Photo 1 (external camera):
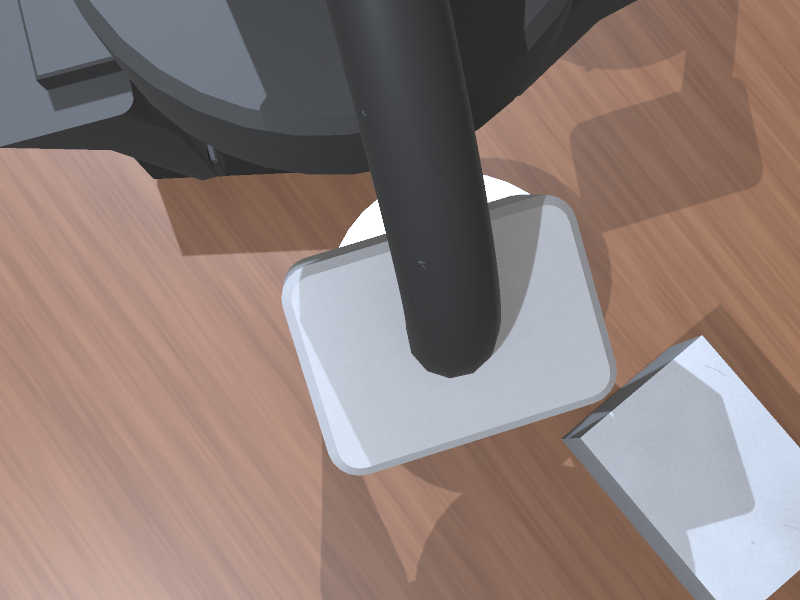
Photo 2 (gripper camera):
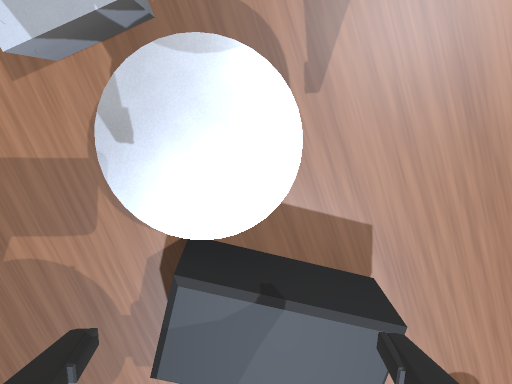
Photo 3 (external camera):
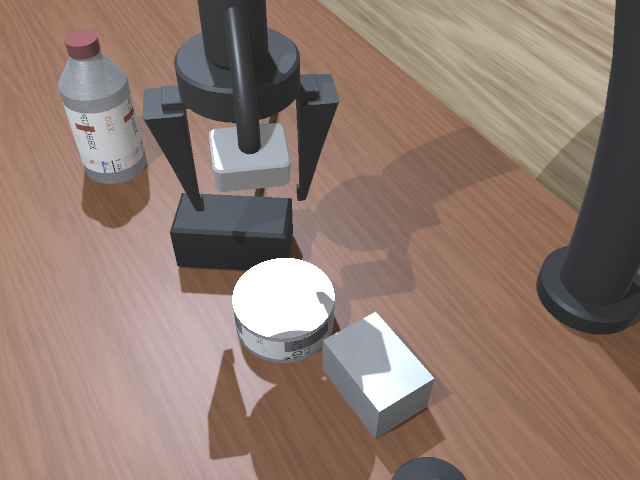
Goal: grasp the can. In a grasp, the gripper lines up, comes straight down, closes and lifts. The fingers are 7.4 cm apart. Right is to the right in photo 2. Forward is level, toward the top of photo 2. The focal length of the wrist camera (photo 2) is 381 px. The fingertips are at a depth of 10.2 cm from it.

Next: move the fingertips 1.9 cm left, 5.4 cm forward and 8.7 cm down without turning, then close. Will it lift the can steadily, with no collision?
No.
